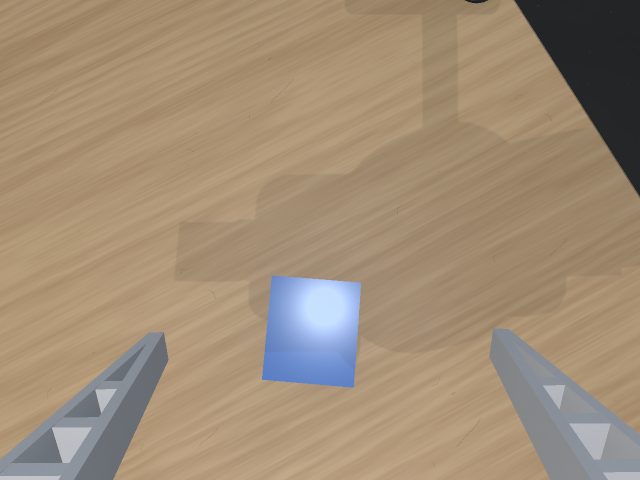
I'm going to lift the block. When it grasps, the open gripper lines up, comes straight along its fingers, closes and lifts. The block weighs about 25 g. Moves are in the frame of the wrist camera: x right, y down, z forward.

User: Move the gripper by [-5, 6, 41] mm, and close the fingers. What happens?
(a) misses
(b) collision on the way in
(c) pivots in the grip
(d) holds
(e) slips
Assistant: d
